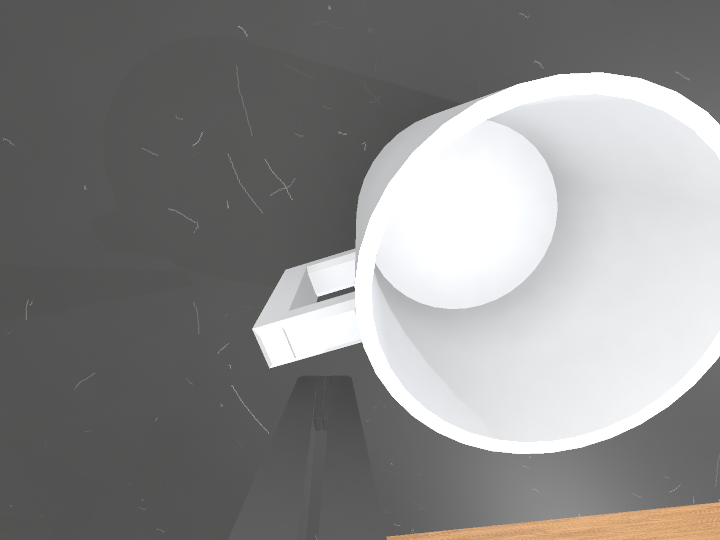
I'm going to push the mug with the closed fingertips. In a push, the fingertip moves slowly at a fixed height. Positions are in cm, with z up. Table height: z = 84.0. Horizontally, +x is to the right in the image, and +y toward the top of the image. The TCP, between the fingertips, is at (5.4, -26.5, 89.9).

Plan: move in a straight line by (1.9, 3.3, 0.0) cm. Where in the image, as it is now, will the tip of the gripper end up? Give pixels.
(391, 275)

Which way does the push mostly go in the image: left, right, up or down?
up

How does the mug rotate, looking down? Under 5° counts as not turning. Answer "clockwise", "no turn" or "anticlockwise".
clockwise

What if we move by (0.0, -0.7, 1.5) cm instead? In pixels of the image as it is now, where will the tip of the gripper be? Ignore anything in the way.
(320, 437)

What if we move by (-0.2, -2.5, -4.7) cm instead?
(330, 366)

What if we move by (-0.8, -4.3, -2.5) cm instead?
(313, 439)
